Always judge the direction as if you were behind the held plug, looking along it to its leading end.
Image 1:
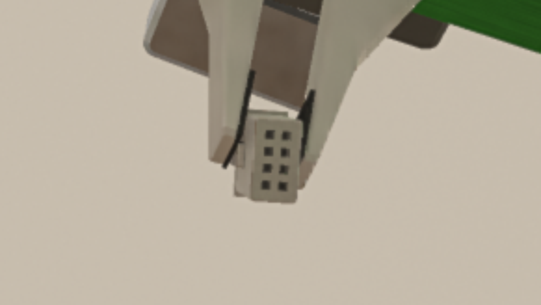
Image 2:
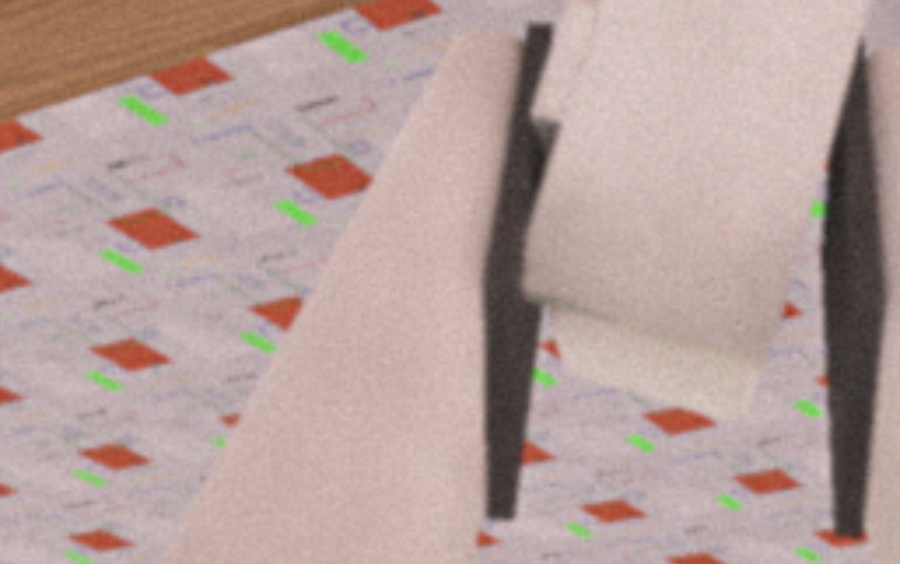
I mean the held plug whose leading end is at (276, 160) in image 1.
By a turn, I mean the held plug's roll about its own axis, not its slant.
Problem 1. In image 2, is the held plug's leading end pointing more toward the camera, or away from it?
Away
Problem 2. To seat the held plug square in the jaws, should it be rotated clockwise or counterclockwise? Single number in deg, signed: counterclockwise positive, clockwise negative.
14
